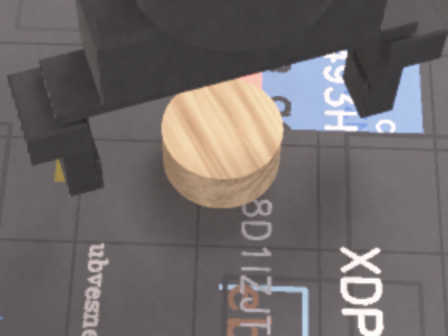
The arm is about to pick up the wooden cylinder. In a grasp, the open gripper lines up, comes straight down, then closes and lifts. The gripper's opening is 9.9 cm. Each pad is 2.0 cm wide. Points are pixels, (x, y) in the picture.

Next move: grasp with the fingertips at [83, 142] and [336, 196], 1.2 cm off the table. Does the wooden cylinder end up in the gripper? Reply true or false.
true
